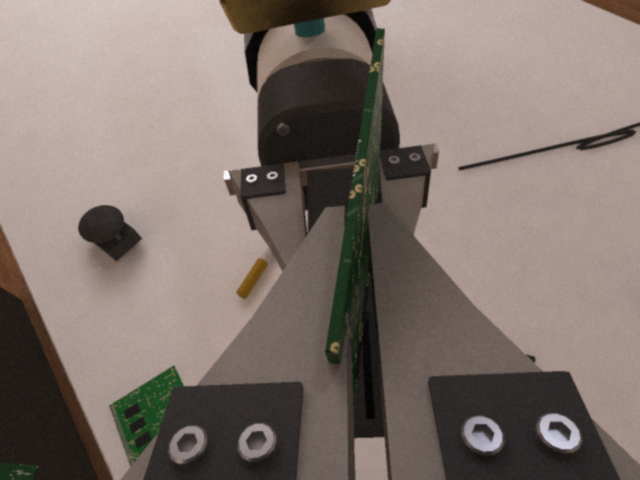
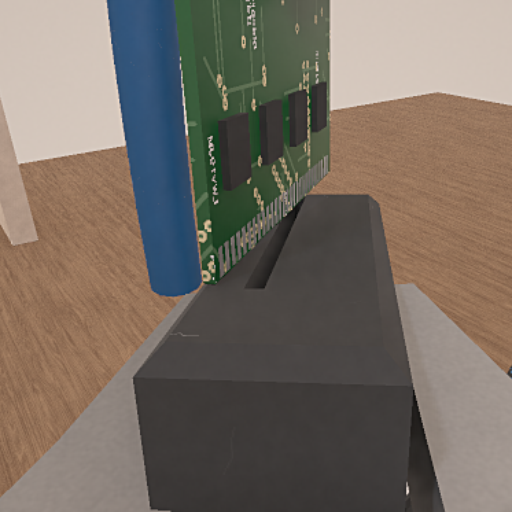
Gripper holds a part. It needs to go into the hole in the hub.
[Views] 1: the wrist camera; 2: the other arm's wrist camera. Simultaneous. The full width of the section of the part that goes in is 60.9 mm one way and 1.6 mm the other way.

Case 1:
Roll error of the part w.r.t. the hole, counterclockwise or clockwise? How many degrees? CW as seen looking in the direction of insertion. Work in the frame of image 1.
Clockwise, 10 degrees
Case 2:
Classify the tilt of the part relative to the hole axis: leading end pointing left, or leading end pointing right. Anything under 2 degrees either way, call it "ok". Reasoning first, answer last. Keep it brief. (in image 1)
Leading end at [363, 302]
50 mm back along its center line: [361, 207]
If it were straight, that would be at [362, 226]
The difference has a component of 0.1 px left
At about 5.51 px/mm, that's 0.1 / 5.51 = 0.0 mm
Its rear end leans asin(0.0 / 50) = 0° that way
Answer: ok
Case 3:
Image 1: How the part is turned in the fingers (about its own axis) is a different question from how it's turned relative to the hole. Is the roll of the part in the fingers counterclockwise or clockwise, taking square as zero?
Clockwise
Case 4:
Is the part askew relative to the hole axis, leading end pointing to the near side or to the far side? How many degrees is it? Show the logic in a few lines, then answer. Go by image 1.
If it were straight, the part would be seen about 16° from end-on
It's seen about 20° from end-on
Its rear end leans 20 - 16 = 4° to the far side, so its leading end points to the near side
Answer: Near side, 4 degrees
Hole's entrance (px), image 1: [363, 304]
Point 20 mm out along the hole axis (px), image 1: [363, 283]
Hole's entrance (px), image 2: [283, 228]
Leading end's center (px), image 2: [283, 213]
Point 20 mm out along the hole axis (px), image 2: [280, 95]
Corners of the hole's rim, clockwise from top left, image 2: [294, 196], [306, 196], [264, 288], [243, 288]
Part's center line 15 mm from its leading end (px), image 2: [280, 114]
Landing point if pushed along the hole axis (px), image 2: [284, 228]
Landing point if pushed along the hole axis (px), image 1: [363, 304]
